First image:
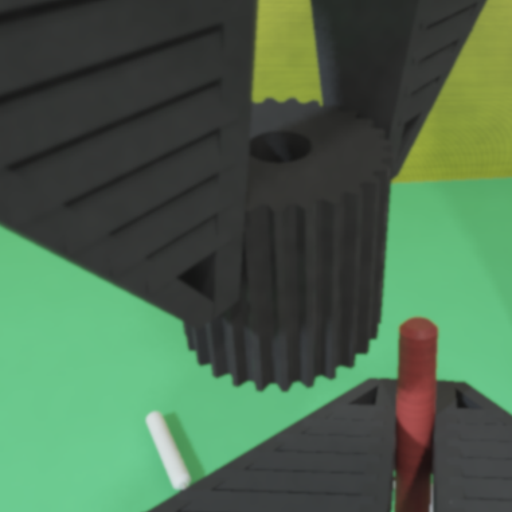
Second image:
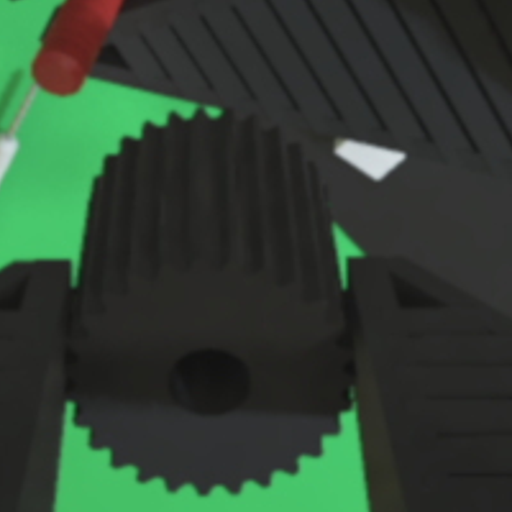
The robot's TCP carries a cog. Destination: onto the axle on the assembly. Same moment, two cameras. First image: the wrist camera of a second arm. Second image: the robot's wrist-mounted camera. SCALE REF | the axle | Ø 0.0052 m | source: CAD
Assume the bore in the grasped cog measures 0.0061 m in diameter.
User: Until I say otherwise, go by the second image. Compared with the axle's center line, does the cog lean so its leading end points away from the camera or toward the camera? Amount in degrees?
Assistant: away, 13.7 degrees

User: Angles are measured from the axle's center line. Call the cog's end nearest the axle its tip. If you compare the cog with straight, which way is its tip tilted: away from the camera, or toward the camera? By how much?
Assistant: Away from the camera, 13.7 degrees

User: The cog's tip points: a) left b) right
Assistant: a

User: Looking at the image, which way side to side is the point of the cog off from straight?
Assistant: Left

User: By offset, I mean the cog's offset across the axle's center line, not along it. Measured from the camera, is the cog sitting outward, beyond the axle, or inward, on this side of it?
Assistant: Outward
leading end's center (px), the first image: (285, 315)
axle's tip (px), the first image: (418, 323)
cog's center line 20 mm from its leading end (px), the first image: (280, 161)
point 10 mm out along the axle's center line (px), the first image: (421, 250)
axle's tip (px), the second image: (54, 79)
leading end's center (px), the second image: (208, 212)
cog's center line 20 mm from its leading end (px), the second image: (209, 367)
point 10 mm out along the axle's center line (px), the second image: (19, 152)
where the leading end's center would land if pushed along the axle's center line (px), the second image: (220, 170)
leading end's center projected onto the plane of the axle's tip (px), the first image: (287, 358)
